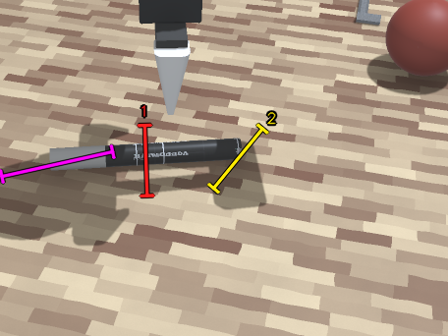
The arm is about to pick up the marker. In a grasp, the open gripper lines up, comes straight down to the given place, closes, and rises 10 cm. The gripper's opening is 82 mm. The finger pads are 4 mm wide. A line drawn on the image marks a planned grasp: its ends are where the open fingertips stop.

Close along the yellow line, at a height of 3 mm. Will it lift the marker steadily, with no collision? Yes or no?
No
